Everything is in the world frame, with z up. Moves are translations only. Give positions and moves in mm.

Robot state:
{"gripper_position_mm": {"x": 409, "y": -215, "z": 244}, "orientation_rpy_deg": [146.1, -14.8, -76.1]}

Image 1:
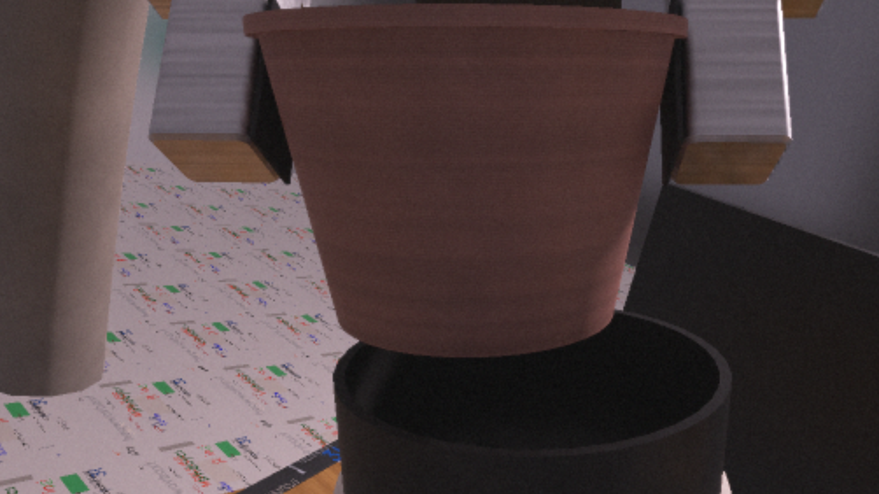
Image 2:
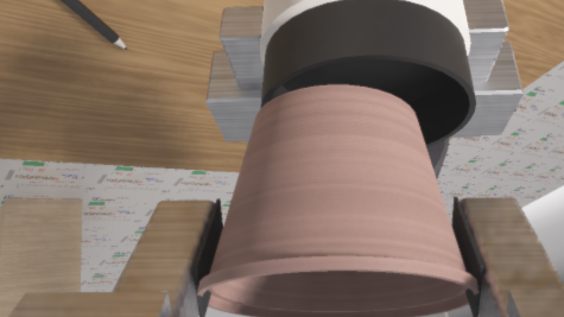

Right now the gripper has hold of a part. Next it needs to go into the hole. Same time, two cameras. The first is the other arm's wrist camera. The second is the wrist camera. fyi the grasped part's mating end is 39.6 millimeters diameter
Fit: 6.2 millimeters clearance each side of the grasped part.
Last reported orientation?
[146.1, -14.8, -76.1]
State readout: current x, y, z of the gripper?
{"x": 409, "y": -215, "z": 244}
